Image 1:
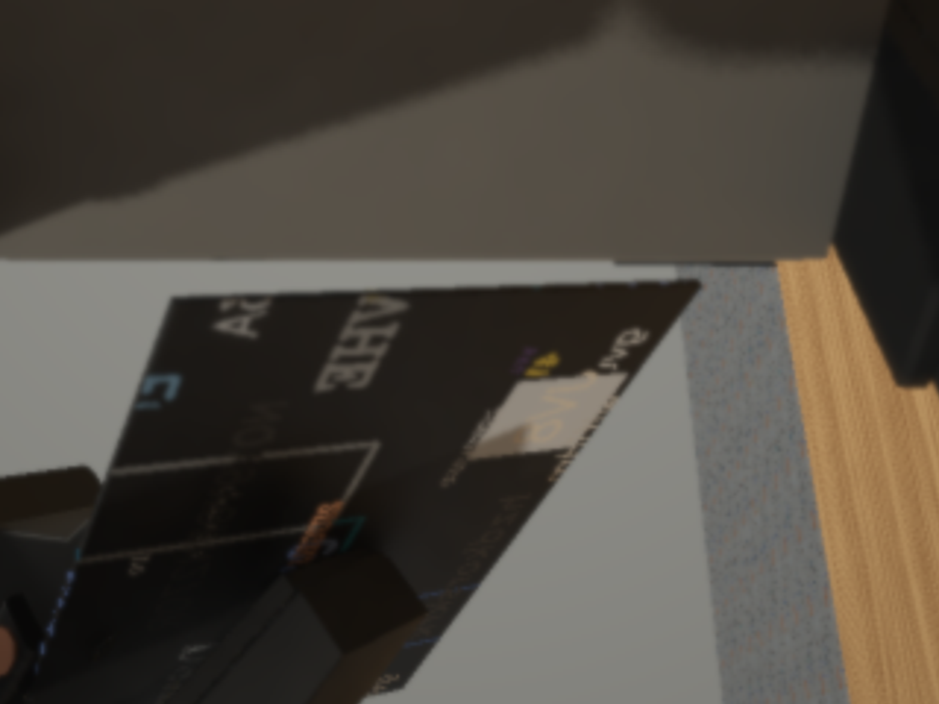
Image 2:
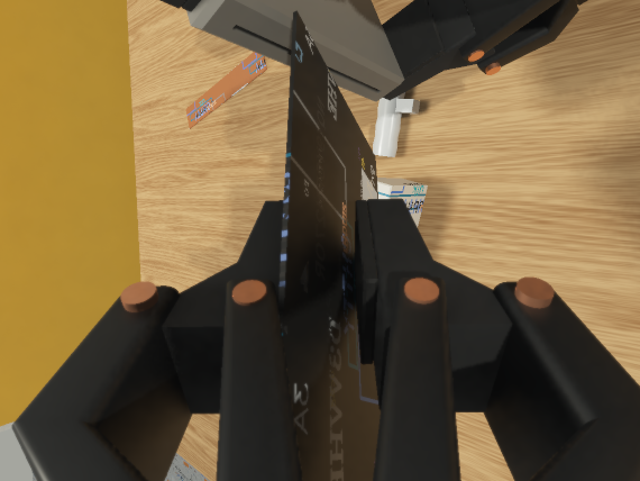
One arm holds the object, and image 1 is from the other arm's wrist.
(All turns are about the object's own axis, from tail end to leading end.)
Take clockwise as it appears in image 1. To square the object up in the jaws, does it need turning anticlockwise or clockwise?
anticlockwise
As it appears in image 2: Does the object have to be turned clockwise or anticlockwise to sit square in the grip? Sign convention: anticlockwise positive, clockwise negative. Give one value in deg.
-22
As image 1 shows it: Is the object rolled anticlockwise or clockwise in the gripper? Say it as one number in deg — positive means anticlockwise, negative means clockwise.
-22
